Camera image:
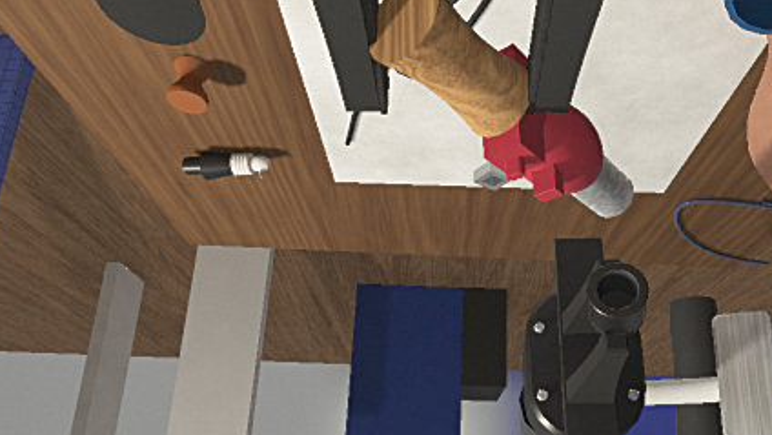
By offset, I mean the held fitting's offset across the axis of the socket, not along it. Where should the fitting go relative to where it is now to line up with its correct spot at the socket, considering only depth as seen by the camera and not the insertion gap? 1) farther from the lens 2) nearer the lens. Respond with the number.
2
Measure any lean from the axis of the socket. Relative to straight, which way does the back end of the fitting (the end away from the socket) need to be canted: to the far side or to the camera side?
Far side
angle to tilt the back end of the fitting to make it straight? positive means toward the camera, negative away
-7°
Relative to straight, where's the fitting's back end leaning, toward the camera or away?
It's leaning toward the camera.
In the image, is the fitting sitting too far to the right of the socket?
No
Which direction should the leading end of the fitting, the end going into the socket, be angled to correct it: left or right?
left
